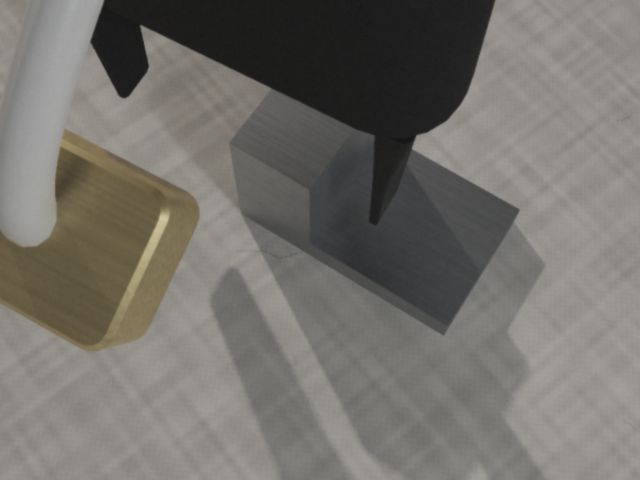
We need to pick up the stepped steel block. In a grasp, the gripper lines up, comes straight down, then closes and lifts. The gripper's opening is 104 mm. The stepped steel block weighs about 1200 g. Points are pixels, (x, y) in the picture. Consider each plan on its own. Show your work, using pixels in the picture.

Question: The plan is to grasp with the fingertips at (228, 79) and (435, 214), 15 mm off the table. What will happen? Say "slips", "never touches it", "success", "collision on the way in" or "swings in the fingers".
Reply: Way in: clear.
The fingers overlap it by 44 mm from their tips.
Width at the pads: 34 mm
Once gripped, the pads press on it head-on.
Weight: about 1200 g
Center of mass: (342, 170), 18 mm horizontally from the middle of where it's gripped
The pads can hold that.
Answer: success

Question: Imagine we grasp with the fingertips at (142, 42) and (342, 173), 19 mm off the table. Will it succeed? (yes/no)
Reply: Way in: a finger hits the stepped steel block at (335, 135).
Answer: no

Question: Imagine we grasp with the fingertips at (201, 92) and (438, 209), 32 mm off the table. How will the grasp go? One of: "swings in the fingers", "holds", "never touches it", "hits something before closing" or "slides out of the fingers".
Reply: Way in: clear.
The fingers overlap it by 27 mm from their tips.
Width at the pads: 34 mm
Once gripped, the pads press on it head-on.
Weight: about 1200 g
Center of mass: (342, 170), 13 mm horizontally from the middle of where it's gripped
The pads can hold that.
Answer: holds
